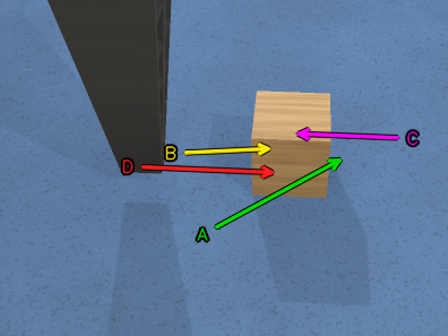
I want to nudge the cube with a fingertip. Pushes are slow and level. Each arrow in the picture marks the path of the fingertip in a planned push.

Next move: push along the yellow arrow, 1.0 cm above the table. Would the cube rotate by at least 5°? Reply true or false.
false
